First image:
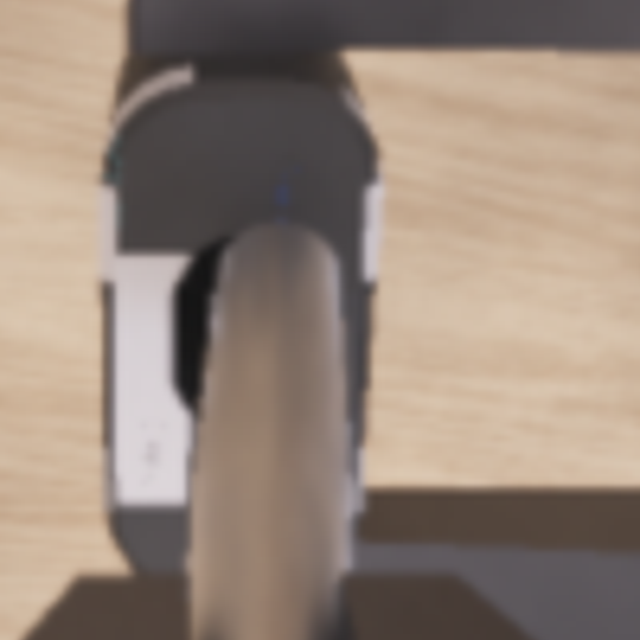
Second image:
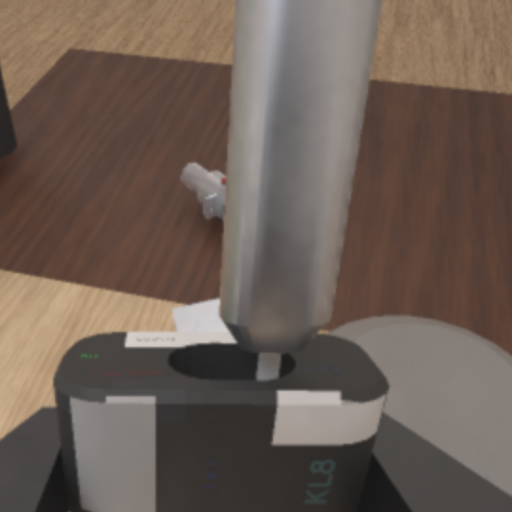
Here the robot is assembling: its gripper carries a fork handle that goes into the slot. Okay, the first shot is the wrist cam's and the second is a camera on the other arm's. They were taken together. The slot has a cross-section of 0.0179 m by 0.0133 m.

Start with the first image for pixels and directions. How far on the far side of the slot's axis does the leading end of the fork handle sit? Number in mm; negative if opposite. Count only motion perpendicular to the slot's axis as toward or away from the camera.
-4.5

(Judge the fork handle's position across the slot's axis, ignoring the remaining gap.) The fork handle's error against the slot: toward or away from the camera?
Toward

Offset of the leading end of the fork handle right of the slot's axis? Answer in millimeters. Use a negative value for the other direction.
2.9

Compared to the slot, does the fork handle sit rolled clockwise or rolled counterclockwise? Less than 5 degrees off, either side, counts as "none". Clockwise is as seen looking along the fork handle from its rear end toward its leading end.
none

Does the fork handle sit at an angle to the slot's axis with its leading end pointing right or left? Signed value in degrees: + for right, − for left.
3
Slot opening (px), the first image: (246, 338)
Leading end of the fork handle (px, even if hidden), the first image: (277, 293)
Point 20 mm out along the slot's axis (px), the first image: (252, 427)
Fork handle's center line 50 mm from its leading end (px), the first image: (268, 565)
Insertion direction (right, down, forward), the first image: [0.06, -0.51, 0.86]
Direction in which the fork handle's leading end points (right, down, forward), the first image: [0.11, -0.51, 0.85]
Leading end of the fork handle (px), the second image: (270, 345)
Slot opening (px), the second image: (231, 360)
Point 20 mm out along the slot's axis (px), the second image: (243, 204)
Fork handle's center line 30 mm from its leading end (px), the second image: (300, 68)
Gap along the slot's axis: 3.1 mm
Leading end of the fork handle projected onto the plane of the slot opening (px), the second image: (268, 367)
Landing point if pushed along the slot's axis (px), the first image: (275, 282)
